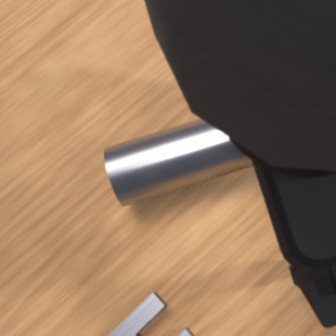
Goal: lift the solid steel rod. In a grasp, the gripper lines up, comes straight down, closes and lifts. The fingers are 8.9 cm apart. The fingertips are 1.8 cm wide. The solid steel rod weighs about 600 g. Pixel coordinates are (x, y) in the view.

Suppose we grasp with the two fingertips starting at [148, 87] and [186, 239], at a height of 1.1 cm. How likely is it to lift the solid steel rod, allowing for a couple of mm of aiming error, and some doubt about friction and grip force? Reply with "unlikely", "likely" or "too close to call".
likely
